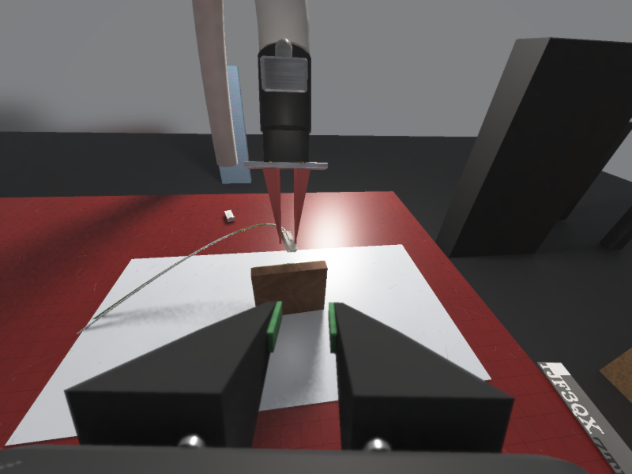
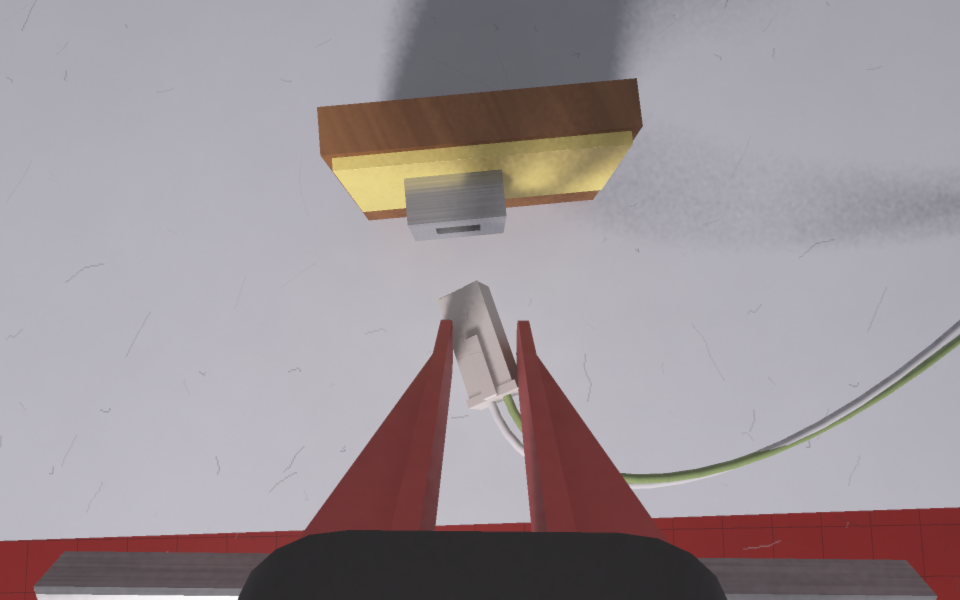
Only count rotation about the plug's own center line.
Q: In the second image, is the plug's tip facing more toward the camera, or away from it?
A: Away

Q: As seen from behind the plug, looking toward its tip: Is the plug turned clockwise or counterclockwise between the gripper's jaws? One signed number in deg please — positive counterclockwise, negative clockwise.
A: 26

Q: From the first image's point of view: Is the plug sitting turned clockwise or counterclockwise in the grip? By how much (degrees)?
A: 26 deg clockwise
